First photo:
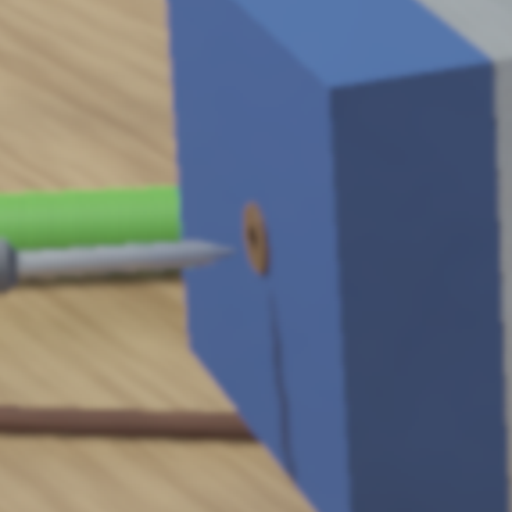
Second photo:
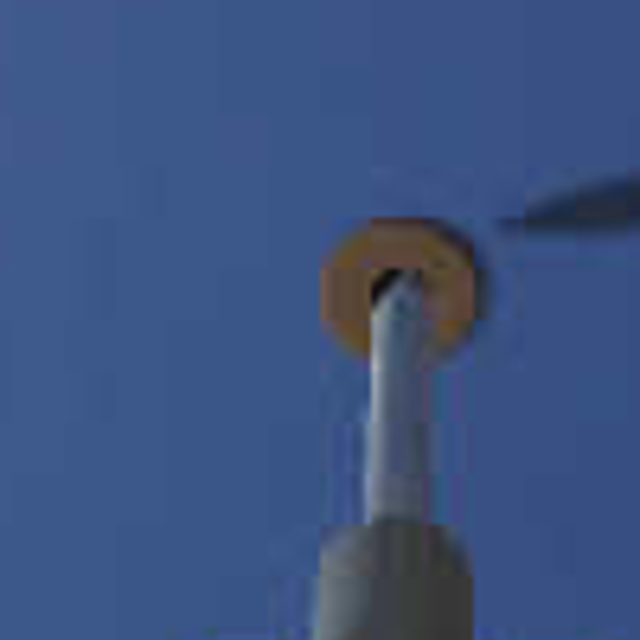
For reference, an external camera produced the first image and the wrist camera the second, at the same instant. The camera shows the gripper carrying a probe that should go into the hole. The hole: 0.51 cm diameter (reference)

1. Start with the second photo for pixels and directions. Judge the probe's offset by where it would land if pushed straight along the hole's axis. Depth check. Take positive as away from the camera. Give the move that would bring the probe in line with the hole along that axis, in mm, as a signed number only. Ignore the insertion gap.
+3.8
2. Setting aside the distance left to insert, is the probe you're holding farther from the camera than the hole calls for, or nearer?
Nearer
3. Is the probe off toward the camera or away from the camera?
toward the camera
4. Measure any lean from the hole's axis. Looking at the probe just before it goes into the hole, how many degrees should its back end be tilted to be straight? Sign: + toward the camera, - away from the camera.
+7°
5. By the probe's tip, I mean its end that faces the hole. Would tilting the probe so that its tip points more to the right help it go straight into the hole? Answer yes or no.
no
